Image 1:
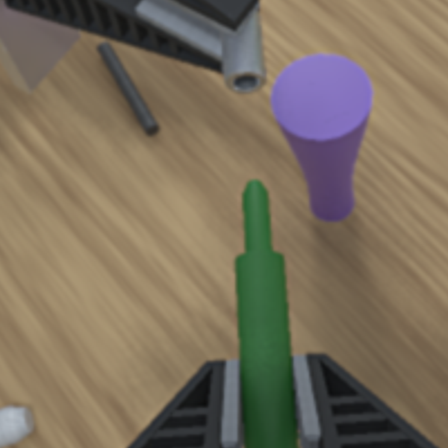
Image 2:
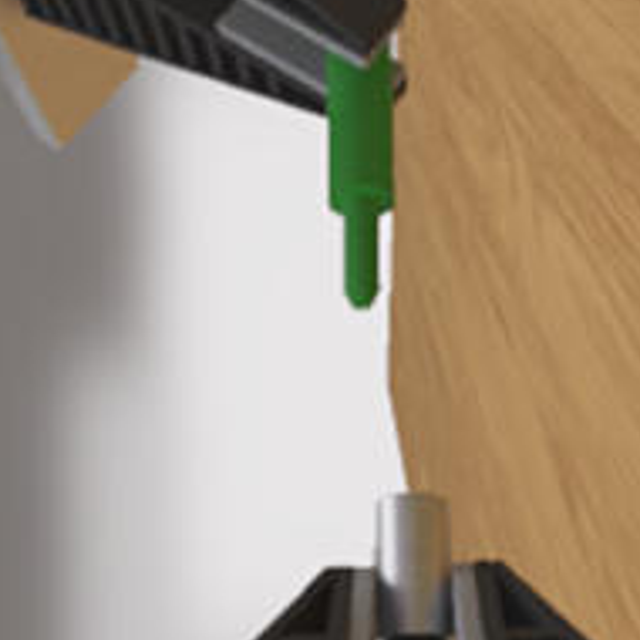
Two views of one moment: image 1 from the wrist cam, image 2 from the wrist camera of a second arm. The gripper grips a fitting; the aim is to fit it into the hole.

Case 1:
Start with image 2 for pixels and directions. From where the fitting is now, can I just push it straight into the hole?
No. Move the fitting 5.2 mm right. Then guide it straight in.
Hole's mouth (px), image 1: (245, 83)
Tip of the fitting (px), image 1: (254, 182)
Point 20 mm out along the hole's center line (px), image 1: (254, 181)
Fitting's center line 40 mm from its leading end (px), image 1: (270, 429)
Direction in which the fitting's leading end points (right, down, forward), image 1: [-0.08, -0.93, 0.35]
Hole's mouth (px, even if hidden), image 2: (412, 500)
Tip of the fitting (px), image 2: (361, 307)
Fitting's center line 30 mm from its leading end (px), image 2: (359, 85)
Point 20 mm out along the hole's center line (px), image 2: (408, 329)
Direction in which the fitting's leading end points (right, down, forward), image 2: [0.04, 0.94, -0.35]
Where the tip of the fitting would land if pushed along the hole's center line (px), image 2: (363, 501)
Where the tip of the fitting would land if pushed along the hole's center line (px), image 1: (244, 66)
